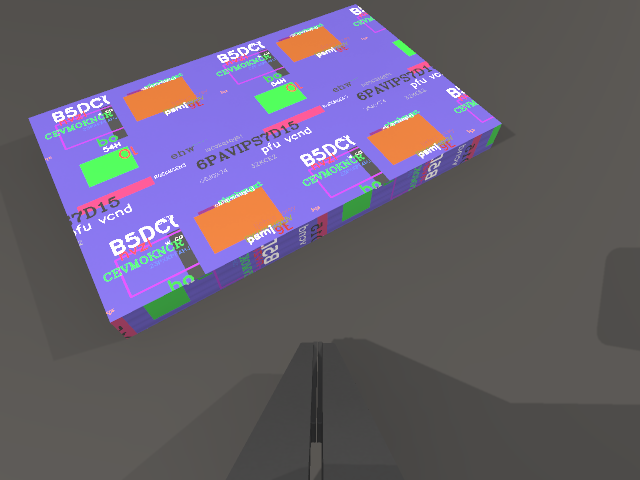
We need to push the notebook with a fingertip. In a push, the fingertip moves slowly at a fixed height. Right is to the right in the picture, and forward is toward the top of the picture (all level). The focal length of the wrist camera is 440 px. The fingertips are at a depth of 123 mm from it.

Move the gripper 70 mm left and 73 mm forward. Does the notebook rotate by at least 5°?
Yes
